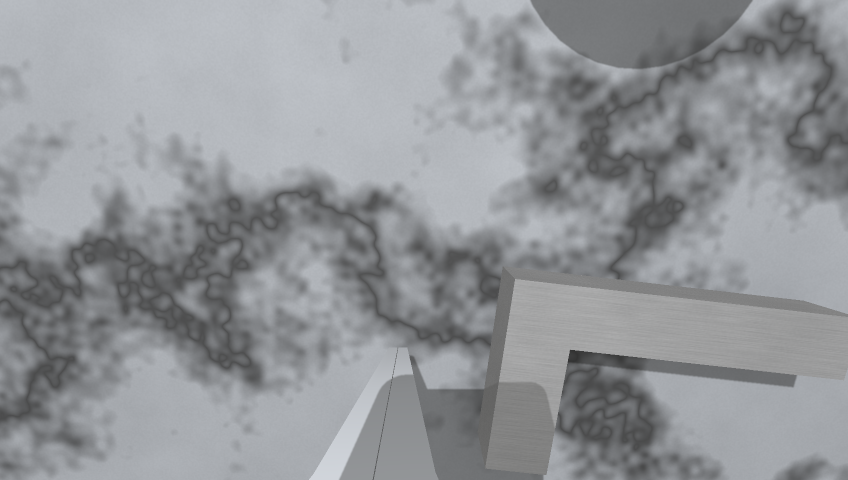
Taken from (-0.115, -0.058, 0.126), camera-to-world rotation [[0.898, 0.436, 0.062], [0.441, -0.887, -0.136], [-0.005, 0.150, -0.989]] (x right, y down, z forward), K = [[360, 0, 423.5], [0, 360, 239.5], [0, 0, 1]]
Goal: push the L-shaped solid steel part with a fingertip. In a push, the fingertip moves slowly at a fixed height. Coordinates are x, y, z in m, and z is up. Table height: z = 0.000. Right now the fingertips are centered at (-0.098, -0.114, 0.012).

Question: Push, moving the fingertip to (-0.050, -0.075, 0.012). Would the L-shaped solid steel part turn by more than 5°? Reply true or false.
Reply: true
